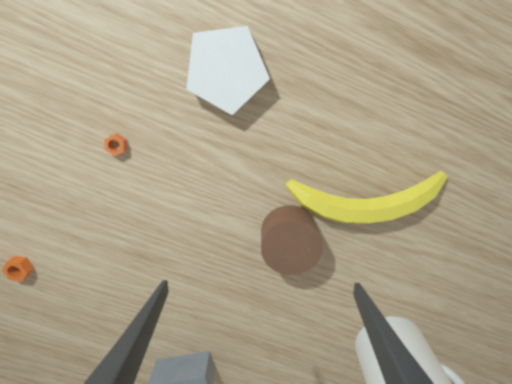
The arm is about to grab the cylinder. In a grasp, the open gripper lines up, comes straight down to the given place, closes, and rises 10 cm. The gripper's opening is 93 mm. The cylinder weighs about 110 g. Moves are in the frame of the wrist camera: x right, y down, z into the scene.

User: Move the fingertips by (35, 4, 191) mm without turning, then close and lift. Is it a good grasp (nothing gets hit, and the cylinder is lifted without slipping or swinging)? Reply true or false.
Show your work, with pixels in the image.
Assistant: Open fingertips: (247, 239) and (334, 240)
Their height above the table: 22 mm
Way in: clear.
The fingers overlap it by 18 mm from their tips.
Width at the pads: 63 mm
Once gripped, the pads press on it head-on.
Weight: about 110 g
Center of mass: (290, 239), 1 mm horizontally from the middle of where it's gripped
The pads can hold that.
Answer: true

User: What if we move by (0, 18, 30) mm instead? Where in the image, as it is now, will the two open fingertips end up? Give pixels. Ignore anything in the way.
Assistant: (181, 302) and (338, 304)

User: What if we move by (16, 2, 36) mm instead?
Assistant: (210, 271) and (363, 273)

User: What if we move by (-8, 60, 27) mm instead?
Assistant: (167, 374) and (326, 377)

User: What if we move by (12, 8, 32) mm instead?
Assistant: (202, 284) and (358, 286)
